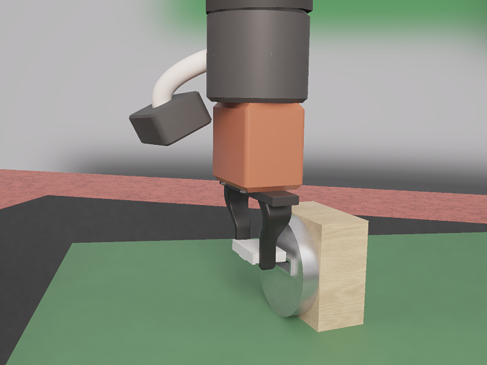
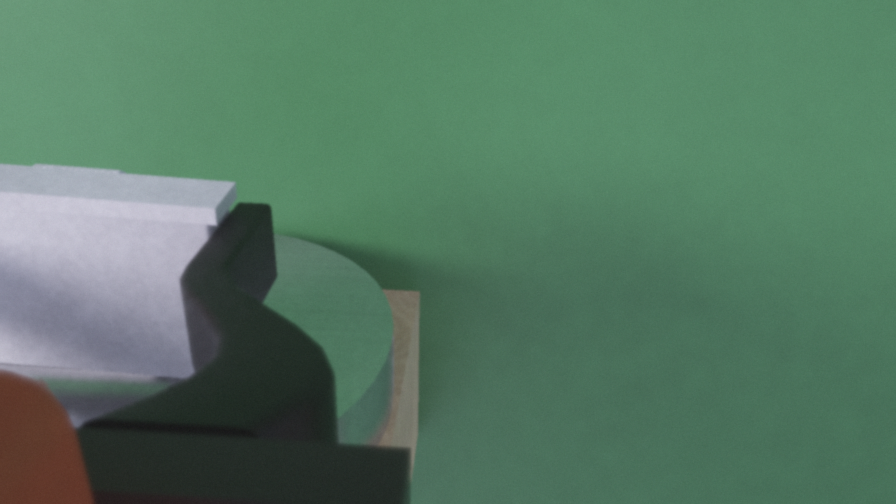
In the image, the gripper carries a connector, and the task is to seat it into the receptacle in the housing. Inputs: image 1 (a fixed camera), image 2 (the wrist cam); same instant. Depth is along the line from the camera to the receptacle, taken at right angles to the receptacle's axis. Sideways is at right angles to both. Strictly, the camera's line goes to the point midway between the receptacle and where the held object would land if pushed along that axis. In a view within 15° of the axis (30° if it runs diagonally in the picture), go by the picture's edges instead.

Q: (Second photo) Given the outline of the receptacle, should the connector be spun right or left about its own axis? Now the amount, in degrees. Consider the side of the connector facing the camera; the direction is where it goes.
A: 0°

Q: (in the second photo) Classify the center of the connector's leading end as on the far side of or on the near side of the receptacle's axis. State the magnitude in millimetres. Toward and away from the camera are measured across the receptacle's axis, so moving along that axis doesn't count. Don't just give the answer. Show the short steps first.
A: The second photo: leading end at [95, 354], receptacle at [124, 335]
The first photo: leading end at [274, 249], receptacle at [276, 259]
Let g be the gap along the axis, d the offset away from the second photo's camera, and s the offset to the right in the second photo
s ≈ -3.8 mm
In the second photo it looks -1.7 mm out along the axis: 0.86 g + 0.51 d + 0.01 s = -1.7
In the first photo it looks -7.0 mm across the axis (down is positive): 0.98 d + 0.22 s = -7.0
Solving: g = 1.8 mm, d = -6.3 mm
=> near side, 6.3 mm

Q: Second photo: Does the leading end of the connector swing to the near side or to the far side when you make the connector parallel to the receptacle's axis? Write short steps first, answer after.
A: Leading end at [95, 354]
20 mm back along its center line: [65, 215]
If it were straight, that would be at [63, 212]
The difference has a component of 3.2 px to the near side
At about 3.19 px/mm, that's 3.2 / 3.19 = 1.0 mm
Its back end leans asin(1.0 / 20) = 3° that way, so its leading end points to the far side
=> near side
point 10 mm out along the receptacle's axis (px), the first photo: [263, 261]
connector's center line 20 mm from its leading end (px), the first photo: [247, 251]
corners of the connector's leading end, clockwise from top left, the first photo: [264, 238], [286, 252], [285, 261], [263, 247]
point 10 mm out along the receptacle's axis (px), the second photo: [111, 272]
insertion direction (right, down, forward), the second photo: [-0.03, 0.90, 0.44]
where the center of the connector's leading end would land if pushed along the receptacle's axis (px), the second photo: [98, 367]
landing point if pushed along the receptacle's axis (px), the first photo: [277, 249]
